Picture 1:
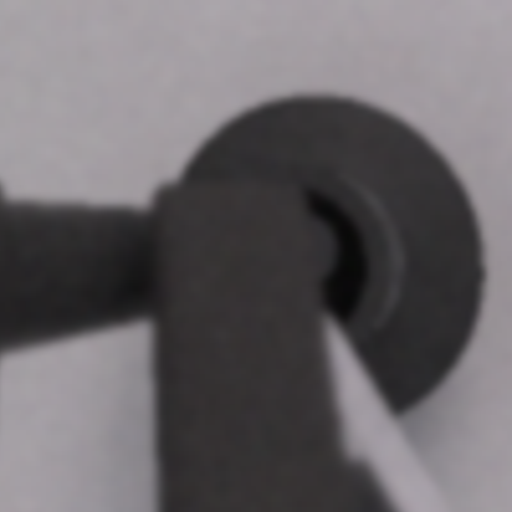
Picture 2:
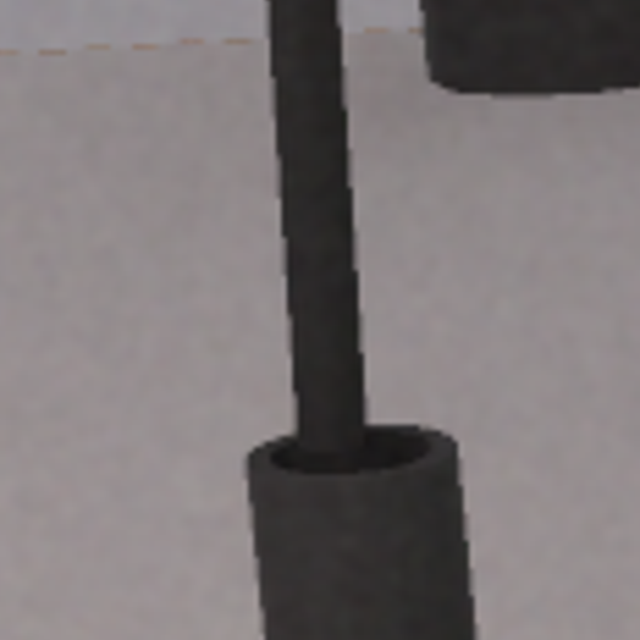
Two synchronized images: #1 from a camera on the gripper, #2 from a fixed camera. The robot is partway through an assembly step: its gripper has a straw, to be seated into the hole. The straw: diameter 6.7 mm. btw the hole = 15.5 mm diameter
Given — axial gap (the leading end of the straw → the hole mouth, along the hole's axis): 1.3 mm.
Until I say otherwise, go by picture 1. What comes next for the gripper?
It's lined up and straight, so slide it straight in.
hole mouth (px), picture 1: (291, 263)
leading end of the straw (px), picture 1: (302, 249)
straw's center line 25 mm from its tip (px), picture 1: (267, 252)
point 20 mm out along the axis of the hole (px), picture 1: (270, 267)
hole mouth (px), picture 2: (350, 452)
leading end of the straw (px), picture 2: (332, 442)
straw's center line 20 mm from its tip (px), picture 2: (318, 238)
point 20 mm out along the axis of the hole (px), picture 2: (329, 248)
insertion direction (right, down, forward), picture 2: [0.12, 0.98, 0.13]
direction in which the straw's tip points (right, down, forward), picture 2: [0.09, 0.99, 0.14]
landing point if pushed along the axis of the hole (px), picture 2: (334, 456)
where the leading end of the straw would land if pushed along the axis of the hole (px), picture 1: (304, 249)
